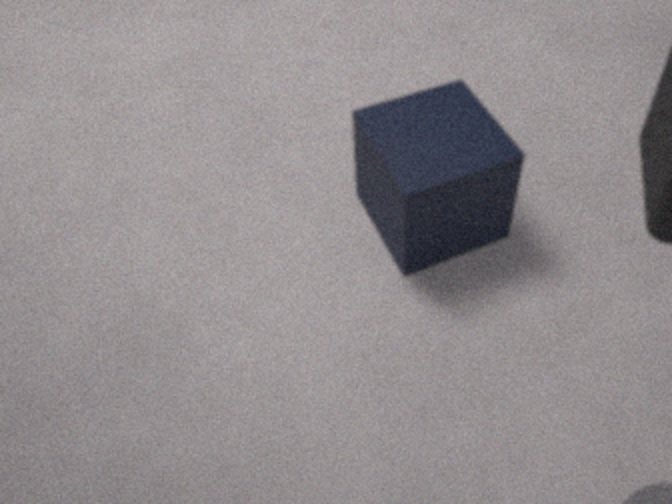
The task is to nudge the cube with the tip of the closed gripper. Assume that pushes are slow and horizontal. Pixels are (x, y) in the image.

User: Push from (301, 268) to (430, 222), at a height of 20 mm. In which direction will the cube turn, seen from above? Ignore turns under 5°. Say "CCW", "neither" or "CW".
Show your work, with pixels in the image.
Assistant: In the image, it goes mostly right.
The center of mass is at (433, 176). Projected to the push's height, it's at (432, 191).
The push's line passes below the center of mass.
Pushing right, below the center of mass, turns it counterclockwise.
Answer: CCW
